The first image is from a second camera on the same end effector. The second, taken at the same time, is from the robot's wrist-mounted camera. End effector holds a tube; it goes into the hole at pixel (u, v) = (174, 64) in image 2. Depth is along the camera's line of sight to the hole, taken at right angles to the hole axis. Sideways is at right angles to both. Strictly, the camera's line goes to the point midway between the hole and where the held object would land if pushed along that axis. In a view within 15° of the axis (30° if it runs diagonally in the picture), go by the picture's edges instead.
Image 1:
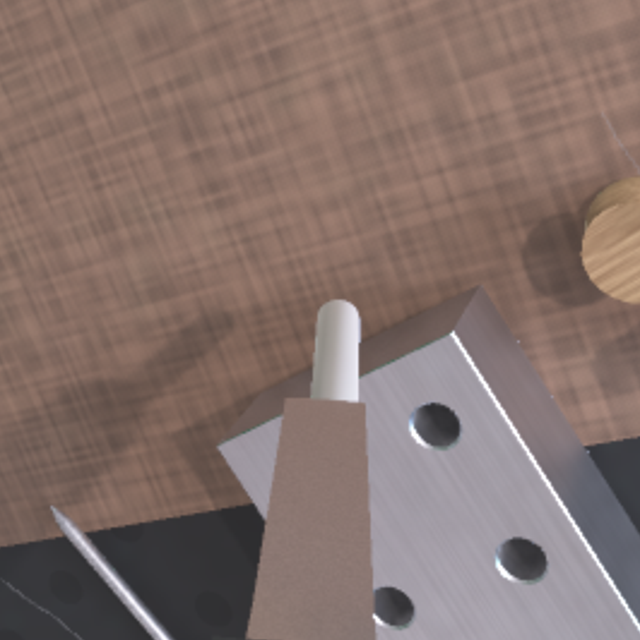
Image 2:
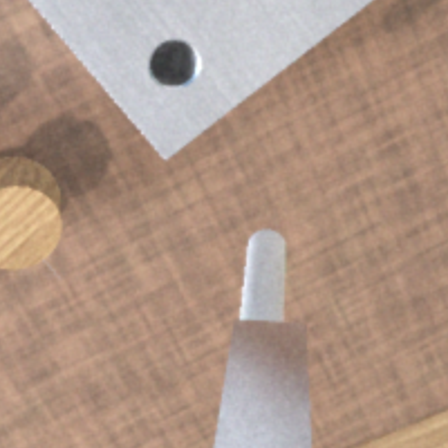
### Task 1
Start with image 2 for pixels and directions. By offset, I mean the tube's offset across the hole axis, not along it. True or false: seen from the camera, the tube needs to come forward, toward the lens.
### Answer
True
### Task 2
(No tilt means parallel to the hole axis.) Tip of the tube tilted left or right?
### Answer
Right
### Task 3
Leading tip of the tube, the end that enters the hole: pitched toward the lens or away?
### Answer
Away
